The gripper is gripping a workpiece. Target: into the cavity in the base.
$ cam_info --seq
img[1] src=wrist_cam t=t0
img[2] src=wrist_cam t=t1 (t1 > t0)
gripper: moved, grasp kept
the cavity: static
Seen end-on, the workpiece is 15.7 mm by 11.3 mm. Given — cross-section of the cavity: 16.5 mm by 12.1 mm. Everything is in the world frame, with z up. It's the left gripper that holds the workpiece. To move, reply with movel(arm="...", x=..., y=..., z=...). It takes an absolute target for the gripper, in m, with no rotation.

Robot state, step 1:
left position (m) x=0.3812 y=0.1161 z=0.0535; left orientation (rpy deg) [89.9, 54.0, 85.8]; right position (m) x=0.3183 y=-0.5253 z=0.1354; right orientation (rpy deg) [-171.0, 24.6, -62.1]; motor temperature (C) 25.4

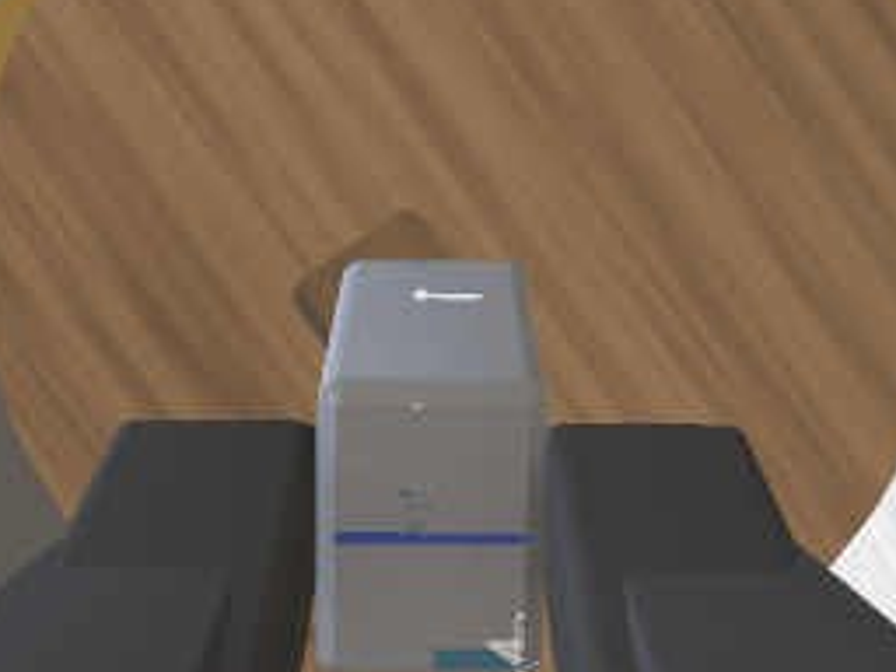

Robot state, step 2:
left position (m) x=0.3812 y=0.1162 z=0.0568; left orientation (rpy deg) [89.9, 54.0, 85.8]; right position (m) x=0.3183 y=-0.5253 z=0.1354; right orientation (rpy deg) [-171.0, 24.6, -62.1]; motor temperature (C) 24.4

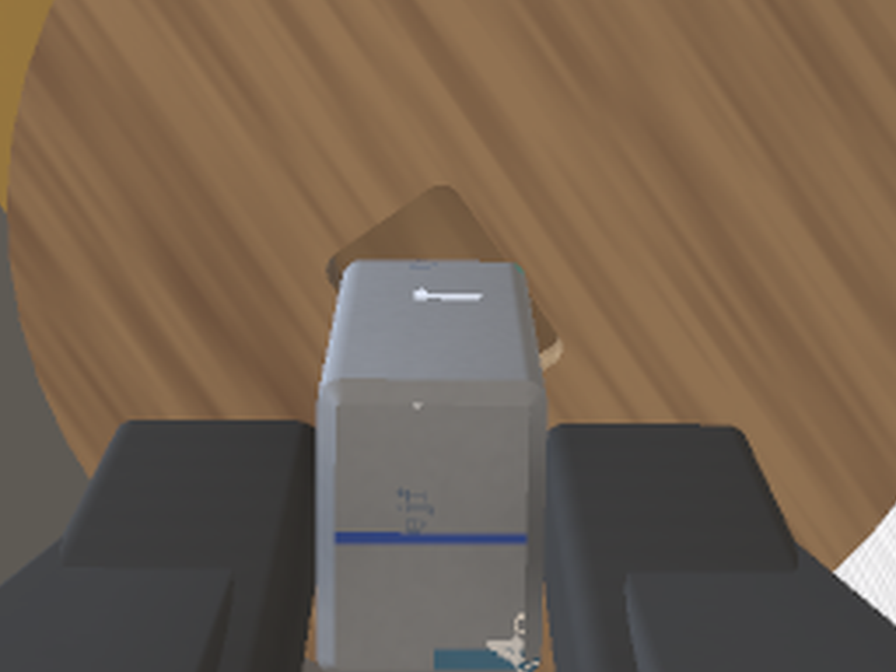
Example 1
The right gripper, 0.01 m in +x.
movel(arm="right", x=0.3283, y=-0.5253, z=0.1354)
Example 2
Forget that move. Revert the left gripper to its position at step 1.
movel(arm="left", x=0.3812, y=0.1161, z=0.0535)
